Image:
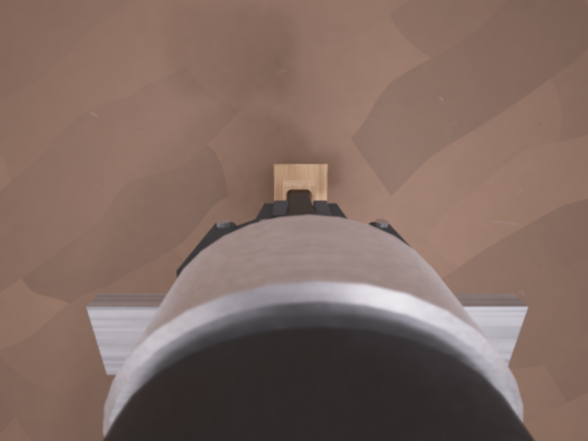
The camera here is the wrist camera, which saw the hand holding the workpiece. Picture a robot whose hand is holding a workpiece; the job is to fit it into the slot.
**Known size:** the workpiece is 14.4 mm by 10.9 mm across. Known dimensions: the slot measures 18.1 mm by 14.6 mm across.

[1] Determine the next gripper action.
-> It's lined up and straight, so push it straight in.
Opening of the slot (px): x=299, y=205
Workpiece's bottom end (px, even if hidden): x=299, y=205
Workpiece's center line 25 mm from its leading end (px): x=300, y=214
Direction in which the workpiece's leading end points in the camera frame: [0.00, -0.21, 0.98]
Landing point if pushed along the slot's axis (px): x=298, y=205
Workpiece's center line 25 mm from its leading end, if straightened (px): x=299, y=214
